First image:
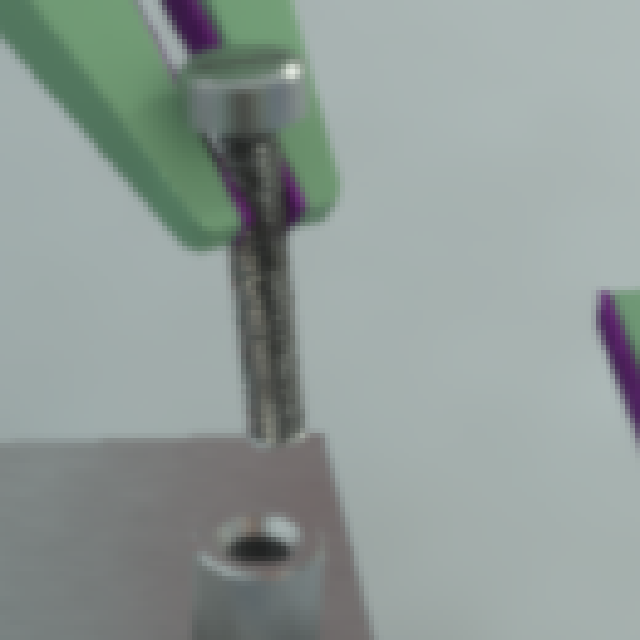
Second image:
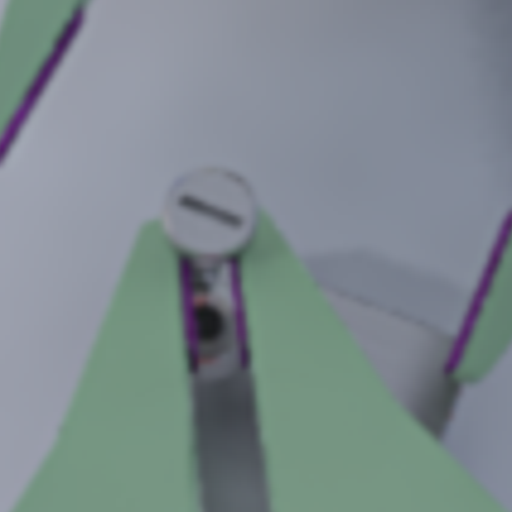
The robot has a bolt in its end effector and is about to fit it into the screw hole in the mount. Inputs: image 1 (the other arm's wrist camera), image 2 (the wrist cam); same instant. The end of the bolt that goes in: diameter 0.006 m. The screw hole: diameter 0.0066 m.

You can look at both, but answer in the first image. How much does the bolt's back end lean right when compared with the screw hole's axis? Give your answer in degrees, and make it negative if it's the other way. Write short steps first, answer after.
Bottom at [277, 436]
30 mm back along its center line: [248, 144]
If it were straight, that would be at [286, 145]
The difference has a component of 37.8 px left
At about 11.1 px/mm, that's 37.8 / 11.1 = 3.4 mm
Its back end leans asin(3.4 / 30) = 7° that way, so its bottom points right
Answer: -7
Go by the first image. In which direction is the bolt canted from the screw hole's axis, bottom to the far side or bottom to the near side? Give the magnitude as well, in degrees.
Near side, 1°
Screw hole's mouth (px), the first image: [258, 539]
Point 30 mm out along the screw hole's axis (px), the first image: [265, 274]
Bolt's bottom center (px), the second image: [198, 277]
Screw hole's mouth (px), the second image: [203, 320]
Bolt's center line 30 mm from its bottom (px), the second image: [208, 227]
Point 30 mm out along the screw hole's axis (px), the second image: [193, 264]
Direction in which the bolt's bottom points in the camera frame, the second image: [-0.08, 0.14, 0.99]
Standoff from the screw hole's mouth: 13.8 mm
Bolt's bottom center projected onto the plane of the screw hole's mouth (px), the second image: [202, 302]
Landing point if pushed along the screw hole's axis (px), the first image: [274, 553]
